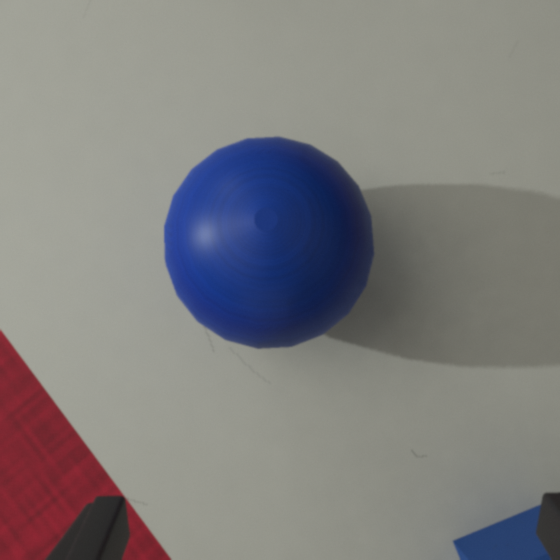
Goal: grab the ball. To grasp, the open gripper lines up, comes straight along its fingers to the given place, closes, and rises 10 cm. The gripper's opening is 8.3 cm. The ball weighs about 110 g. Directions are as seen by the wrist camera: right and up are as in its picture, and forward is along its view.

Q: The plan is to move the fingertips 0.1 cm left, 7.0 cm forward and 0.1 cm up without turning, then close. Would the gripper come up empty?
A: Yes
